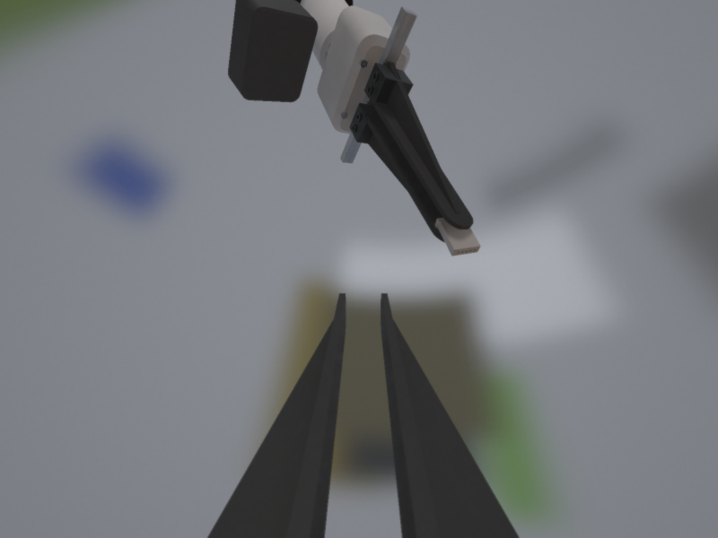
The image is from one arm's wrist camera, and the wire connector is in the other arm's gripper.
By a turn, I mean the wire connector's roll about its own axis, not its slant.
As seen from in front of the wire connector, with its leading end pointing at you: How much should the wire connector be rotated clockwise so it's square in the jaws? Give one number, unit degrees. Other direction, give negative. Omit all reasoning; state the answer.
18
